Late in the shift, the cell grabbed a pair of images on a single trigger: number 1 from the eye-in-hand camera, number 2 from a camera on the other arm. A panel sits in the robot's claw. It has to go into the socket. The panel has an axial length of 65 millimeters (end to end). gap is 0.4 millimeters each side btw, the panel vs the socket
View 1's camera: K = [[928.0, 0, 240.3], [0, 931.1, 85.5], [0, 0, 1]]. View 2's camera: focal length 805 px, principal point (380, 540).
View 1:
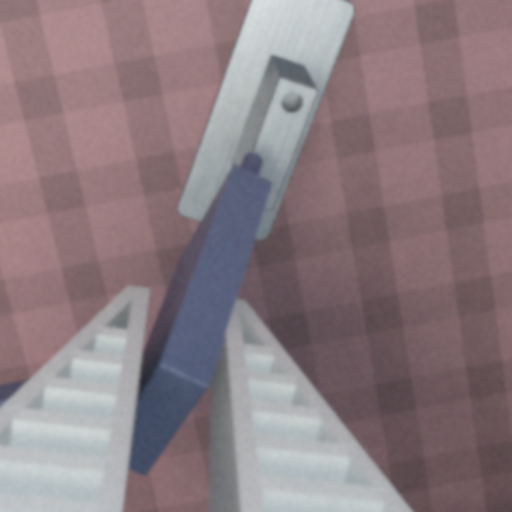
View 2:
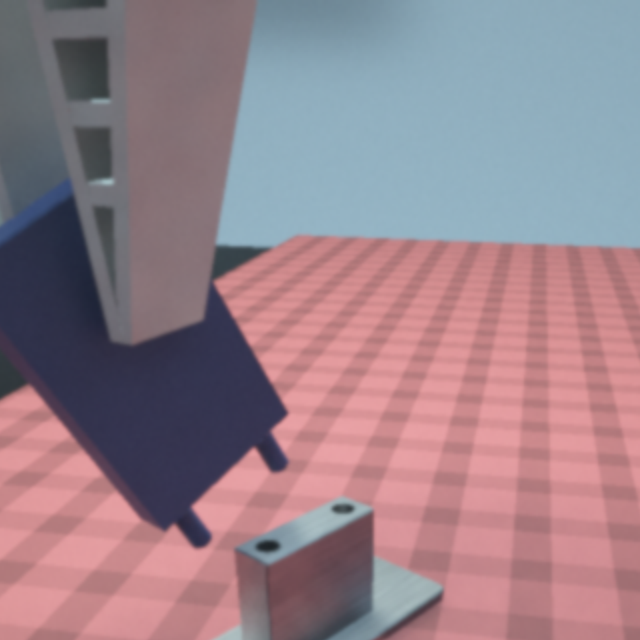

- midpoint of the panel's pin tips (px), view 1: (235, 189)
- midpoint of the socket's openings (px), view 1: (275, 145)
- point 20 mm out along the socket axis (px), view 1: (283, 171)
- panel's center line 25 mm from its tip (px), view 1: (208, 265)
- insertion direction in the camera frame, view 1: [-0.04, -0.23, 0.97]
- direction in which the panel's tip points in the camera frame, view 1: [0.23, -0.56, 0.80]
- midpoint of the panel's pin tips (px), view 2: (242, 503)
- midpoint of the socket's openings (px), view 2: (307, 526)
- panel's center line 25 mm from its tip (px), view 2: (178, 410)
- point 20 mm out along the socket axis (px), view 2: (303, 439)
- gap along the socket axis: 7.5 mm
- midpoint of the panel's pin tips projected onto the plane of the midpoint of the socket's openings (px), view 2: (245, 536)
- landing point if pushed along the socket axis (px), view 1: (233, 179)

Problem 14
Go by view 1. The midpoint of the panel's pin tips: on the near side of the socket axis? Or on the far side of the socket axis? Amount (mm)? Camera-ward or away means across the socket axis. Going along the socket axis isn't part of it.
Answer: far side, 6.6 mm

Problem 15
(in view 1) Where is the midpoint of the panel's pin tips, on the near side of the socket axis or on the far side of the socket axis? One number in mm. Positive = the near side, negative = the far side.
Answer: -6.6

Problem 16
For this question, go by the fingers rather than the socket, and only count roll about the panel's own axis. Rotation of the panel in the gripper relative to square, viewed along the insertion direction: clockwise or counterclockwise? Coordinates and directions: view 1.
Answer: Clockwise

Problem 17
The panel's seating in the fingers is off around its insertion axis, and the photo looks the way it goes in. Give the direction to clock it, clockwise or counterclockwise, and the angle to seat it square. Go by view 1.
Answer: counterclockwise, 13.7°

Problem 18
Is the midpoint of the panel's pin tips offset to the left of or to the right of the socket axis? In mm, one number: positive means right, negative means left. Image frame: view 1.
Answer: -11.6

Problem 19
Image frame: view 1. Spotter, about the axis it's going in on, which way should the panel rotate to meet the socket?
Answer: Counterclockwise

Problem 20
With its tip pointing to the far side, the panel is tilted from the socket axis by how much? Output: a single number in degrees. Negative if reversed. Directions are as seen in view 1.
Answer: -19.2

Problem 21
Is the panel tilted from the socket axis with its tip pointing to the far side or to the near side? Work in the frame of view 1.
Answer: near side

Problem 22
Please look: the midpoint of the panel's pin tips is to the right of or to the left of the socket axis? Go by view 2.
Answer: left

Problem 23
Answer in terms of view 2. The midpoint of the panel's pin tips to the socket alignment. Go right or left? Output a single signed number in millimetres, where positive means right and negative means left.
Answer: +13.1

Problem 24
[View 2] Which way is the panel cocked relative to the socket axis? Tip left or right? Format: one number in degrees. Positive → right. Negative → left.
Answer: +24.1

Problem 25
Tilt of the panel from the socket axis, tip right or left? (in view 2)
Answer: right
